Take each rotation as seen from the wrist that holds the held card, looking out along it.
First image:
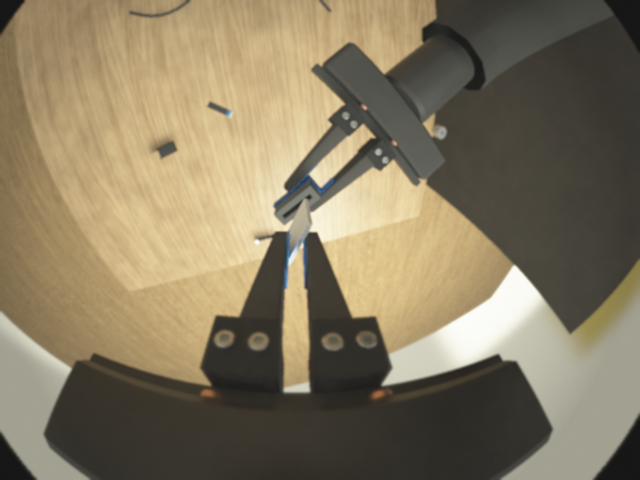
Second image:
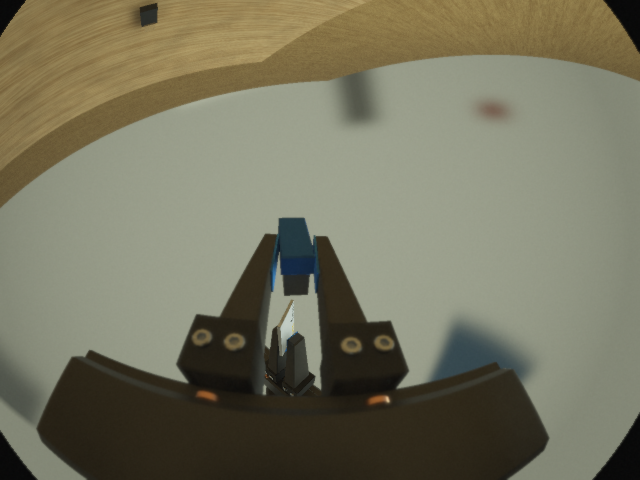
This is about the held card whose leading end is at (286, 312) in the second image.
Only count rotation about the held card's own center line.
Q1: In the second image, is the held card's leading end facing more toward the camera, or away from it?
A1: Toward
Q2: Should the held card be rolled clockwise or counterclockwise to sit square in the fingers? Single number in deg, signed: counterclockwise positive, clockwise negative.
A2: 24
